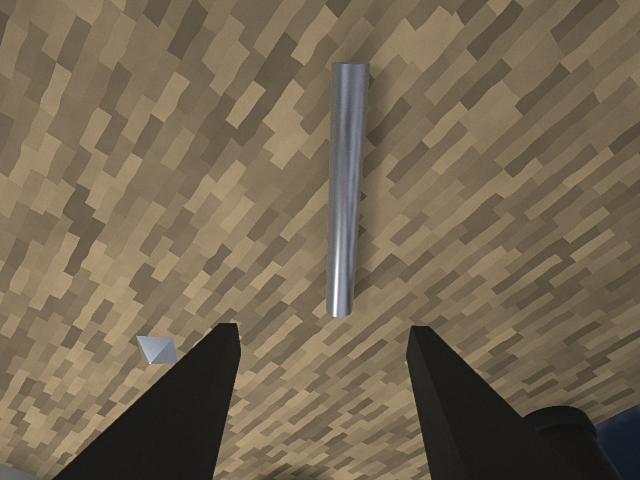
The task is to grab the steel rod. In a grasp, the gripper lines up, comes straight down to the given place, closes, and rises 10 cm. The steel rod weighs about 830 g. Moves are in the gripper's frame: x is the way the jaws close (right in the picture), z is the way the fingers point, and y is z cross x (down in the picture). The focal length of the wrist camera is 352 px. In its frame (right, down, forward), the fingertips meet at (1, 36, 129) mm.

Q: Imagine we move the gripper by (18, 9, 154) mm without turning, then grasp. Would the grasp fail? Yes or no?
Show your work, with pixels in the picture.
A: Open fingertips: (308, 197) and (389, 198)
Their height above the table: 23 mm
Way in: clear.
The fingers overlap it by 2 mm from their tips.
They meet a corner or a slope.
That's too steep for friction to hold.
Answer: Yes
